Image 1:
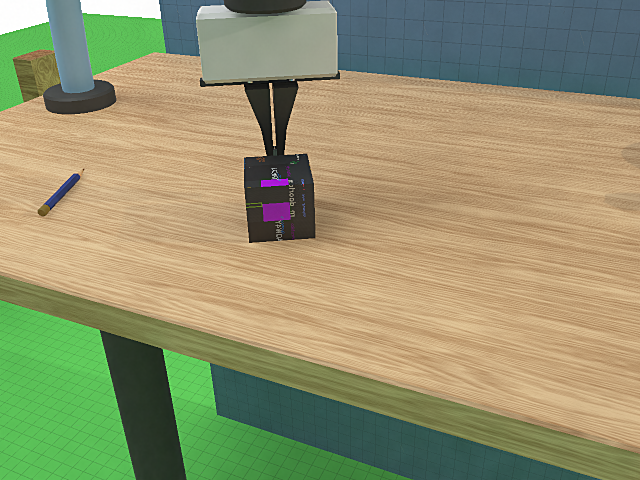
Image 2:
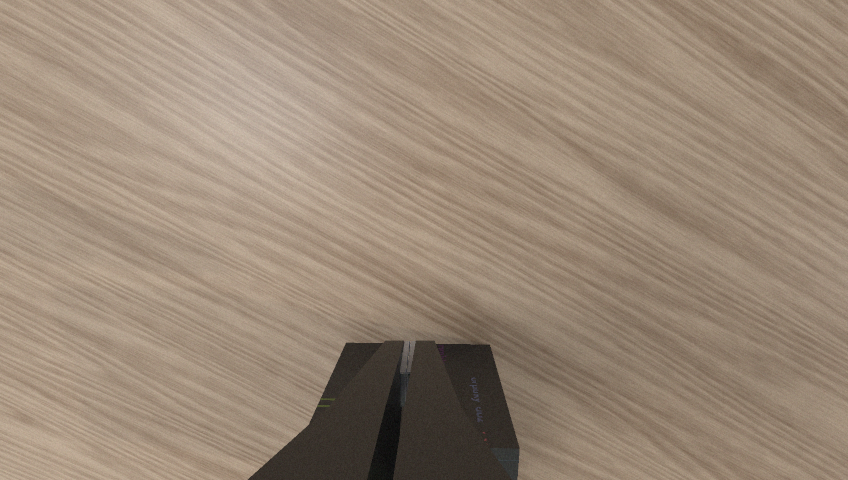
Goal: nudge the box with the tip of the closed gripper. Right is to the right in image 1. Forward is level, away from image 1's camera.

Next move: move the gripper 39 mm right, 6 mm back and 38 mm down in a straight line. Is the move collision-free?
No.
